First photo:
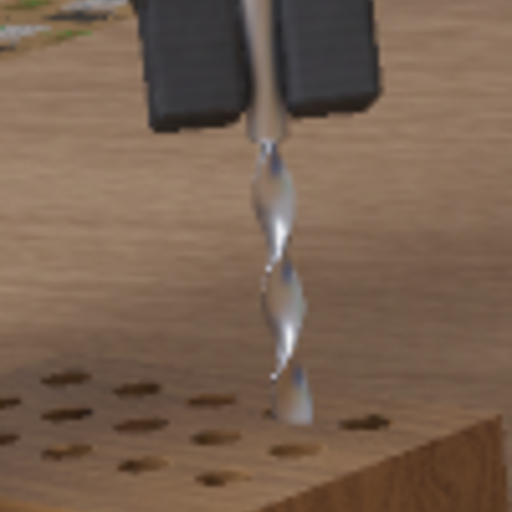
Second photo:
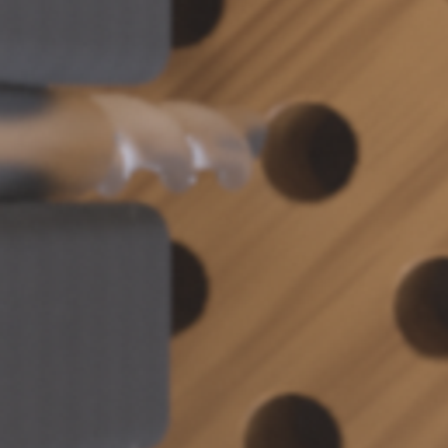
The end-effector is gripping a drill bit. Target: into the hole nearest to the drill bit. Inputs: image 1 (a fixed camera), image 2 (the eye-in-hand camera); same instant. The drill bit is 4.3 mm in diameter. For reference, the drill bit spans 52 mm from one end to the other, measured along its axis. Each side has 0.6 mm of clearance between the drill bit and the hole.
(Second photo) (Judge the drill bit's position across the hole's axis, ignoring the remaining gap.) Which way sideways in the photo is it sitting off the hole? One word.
left

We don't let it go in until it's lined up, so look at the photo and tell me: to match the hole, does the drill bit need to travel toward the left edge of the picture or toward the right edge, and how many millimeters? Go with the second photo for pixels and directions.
Toward the right edge, 3.0 mm

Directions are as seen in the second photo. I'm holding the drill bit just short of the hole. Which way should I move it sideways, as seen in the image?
Right.
